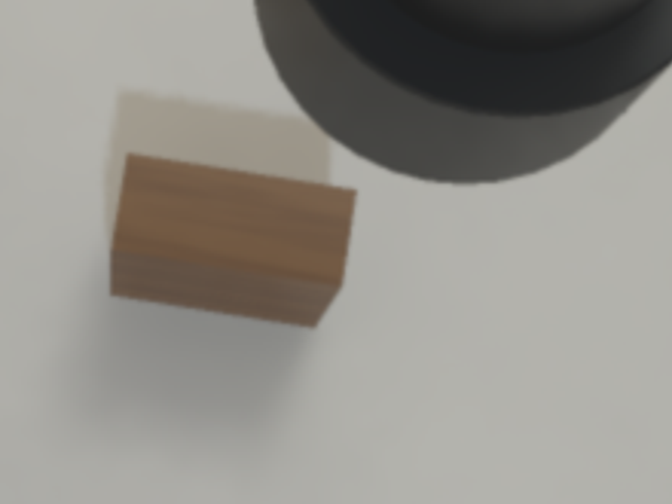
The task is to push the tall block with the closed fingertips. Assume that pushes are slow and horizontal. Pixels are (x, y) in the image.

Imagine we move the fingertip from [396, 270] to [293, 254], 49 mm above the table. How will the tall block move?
It slides along with almost no turn.
